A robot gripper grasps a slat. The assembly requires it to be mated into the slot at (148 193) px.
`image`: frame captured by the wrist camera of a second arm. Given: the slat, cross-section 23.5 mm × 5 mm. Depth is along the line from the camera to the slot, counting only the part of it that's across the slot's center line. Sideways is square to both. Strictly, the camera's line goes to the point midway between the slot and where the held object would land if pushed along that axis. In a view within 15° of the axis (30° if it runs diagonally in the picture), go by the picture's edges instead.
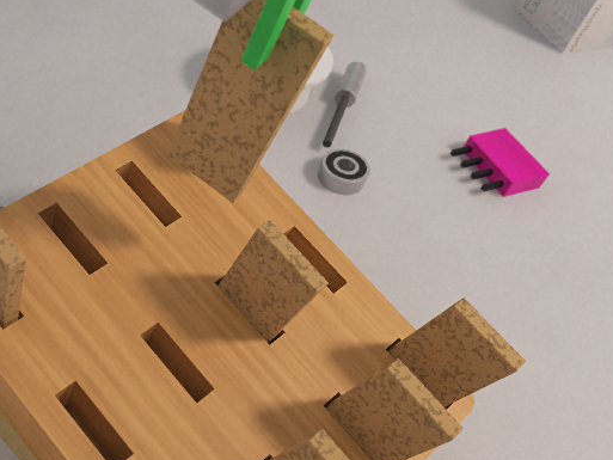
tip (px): (204, 174)
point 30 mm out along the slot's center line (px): (171, 132)
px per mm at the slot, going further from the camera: 2.5
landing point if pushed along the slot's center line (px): (178, 226)
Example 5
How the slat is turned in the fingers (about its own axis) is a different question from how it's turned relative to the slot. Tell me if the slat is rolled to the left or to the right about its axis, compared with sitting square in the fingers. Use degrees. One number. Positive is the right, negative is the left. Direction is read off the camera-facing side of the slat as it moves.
0
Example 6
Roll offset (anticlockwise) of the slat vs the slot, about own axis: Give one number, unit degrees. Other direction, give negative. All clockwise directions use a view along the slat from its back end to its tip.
12
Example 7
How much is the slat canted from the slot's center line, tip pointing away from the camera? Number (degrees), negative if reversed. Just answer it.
-5
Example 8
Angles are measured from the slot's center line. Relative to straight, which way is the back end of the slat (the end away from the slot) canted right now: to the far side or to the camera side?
Far side
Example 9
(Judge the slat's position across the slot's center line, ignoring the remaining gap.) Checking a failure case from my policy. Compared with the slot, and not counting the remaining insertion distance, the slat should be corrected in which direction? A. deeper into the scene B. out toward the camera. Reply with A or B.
A
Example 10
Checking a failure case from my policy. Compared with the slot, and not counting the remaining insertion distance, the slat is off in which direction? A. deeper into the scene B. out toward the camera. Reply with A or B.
B
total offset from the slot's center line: 1.50 cm
